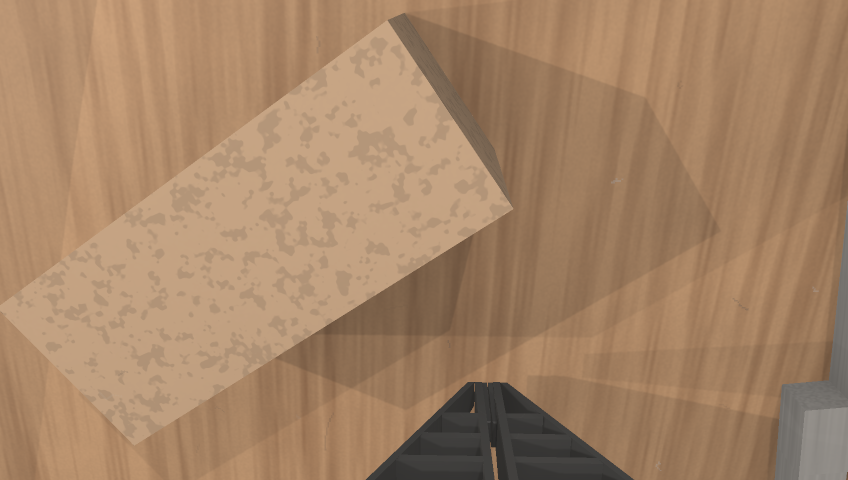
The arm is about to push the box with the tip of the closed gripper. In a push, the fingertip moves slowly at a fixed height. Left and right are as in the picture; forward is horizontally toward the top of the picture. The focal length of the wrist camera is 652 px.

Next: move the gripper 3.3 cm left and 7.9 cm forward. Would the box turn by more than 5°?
Yes.
